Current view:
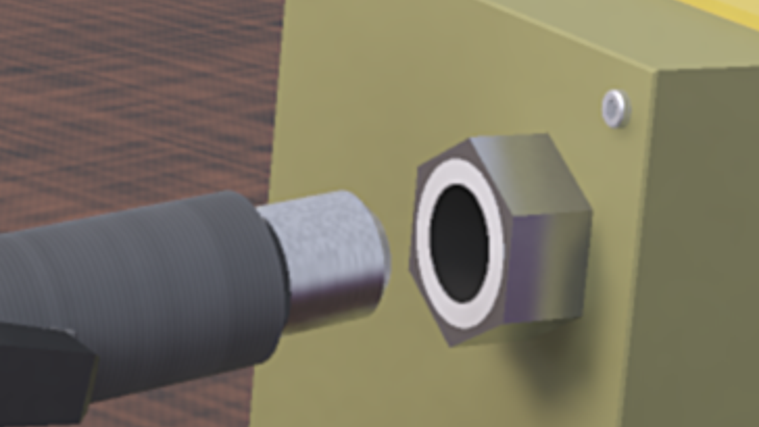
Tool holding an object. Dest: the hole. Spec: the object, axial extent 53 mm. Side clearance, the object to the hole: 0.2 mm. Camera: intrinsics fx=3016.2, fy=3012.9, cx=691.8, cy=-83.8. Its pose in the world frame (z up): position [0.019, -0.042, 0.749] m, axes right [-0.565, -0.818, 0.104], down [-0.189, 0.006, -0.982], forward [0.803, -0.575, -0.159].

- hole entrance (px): (459, 243)
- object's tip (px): (367, 251)
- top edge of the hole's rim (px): (455, 182)
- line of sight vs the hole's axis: 59.6°
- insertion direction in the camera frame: [0.82, -0.01, 0.57]
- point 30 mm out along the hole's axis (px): (207, 263)
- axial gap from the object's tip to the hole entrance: 23.1 mm
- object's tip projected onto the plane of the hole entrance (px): (566, 235)
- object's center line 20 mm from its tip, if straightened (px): (181, 265)
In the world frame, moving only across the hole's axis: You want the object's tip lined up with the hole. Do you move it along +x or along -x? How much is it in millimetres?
20.6 mm +x
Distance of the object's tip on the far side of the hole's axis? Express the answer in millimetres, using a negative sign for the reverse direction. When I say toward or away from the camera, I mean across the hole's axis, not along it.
-21.6
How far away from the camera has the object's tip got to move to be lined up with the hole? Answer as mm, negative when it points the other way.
21.6
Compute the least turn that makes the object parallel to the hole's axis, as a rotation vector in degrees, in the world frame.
[6, 0, -2]
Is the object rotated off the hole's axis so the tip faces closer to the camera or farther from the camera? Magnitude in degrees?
0.3° farther
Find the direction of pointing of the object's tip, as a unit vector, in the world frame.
[0.04, -0.99, 0.11]
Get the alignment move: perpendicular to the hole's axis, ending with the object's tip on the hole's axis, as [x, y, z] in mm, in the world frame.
[20.6, 0.0, -6.8]
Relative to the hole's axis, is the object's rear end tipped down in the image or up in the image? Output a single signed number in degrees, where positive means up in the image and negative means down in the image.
-6.6
